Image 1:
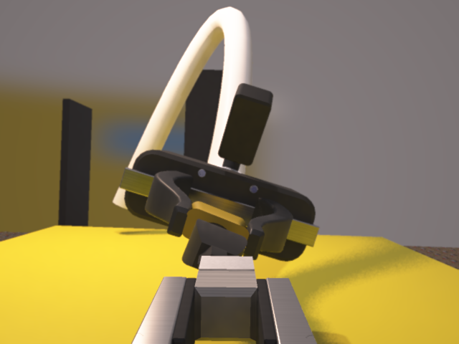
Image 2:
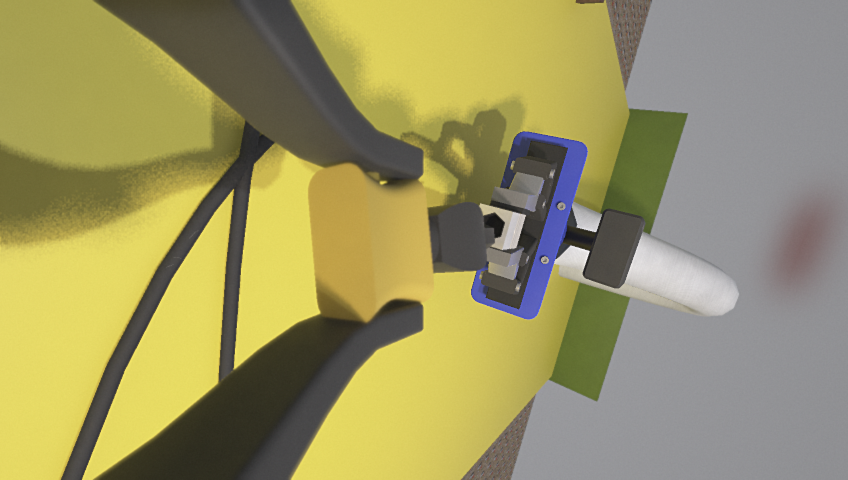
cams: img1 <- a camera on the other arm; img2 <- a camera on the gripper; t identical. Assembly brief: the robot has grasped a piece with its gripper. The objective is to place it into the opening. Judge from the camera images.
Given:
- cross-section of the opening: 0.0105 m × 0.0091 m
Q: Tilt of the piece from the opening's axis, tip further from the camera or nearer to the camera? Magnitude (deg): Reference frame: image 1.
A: 2 deg nearer
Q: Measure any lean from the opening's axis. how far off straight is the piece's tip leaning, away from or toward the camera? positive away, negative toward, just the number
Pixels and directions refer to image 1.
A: -2°
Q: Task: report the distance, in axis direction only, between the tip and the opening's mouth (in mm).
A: 6
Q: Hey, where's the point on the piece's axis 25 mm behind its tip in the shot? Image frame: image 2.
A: (453, 238)
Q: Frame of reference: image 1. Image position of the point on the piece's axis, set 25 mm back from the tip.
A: (214, 248)
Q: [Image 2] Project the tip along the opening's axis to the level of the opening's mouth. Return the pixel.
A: (487, 236)
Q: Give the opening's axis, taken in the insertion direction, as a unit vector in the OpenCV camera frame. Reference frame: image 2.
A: [0.43, -0.01, 0.90]
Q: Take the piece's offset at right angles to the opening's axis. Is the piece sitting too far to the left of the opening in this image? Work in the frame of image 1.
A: Yes
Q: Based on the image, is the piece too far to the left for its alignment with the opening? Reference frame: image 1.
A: Yes
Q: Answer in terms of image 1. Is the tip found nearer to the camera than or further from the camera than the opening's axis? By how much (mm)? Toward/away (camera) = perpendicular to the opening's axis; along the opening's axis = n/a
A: 0 mm
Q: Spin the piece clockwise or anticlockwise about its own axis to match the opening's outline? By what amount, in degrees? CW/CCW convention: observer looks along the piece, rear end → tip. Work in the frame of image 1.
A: 21 deg clockwise
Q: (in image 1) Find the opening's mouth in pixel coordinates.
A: (226, 278)
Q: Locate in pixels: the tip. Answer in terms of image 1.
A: (213, 270)
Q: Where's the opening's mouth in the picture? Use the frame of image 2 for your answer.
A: (491, 226)
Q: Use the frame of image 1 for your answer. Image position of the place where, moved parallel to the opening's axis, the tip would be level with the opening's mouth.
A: (212, 278)
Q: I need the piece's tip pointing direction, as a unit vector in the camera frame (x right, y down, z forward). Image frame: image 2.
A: [0.47, -0.03, 0.88]
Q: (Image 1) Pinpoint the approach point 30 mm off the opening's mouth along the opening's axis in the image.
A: (227, 247)
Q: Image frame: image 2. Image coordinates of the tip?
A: (482, 236)
